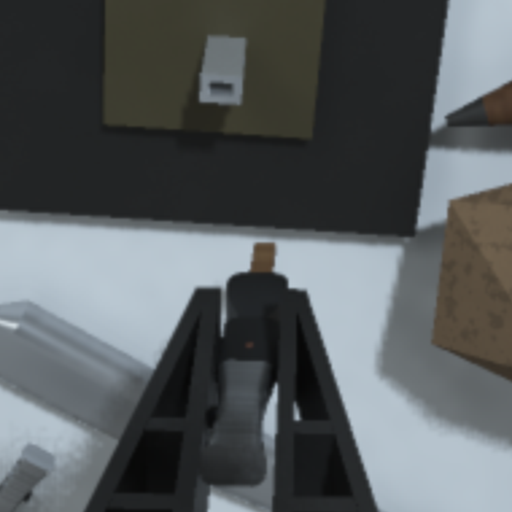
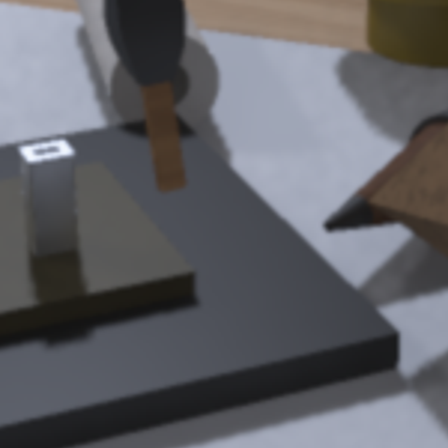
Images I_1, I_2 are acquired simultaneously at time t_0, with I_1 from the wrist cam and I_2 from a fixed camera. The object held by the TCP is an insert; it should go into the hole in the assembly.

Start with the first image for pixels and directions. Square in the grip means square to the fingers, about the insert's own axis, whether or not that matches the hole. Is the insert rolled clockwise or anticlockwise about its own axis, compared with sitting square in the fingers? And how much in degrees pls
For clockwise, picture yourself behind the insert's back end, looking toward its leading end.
Can't tell exactly from this view: probably between 16° clockwise and 15° anticlockwise. A closer look or another angle would help.
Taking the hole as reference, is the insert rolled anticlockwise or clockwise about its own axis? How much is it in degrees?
Unclear from this view: probably between 9° clockwise and 22° anticlockwise. A closer look or another angle would help.
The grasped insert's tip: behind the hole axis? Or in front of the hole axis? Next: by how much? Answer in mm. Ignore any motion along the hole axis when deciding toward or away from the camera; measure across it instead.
Behind, 26.0 mm
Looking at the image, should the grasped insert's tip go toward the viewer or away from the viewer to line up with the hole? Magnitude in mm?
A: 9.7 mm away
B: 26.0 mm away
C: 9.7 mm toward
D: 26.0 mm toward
D
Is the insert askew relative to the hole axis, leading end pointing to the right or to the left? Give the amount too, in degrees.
Right, 3°
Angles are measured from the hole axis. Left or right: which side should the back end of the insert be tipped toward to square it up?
Right
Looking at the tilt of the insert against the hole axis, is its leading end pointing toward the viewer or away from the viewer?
Away
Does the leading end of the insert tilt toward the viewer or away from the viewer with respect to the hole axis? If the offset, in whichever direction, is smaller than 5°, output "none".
Away
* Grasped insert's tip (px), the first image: (265, 247)
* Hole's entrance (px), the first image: (221, 89)
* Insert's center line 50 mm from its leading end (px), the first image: (244, 387)
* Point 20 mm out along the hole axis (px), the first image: (213, 151)
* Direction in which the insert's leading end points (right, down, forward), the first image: [0.01, -0.21, 0.98]
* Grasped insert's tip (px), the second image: (172, 189)
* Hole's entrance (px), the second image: (46, 150)
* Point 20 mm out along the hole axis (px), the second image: (37, 14)
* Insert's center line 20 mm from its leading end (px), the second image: (147, 33)
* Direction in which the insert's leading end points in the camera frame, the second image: [0.15, 0.97, 0.22]
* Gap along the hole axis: 3.7 mm
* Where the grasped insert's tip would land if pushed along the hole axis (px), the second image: (173, 215)
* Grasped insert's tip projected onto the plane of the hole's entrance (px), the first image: (265, 235)
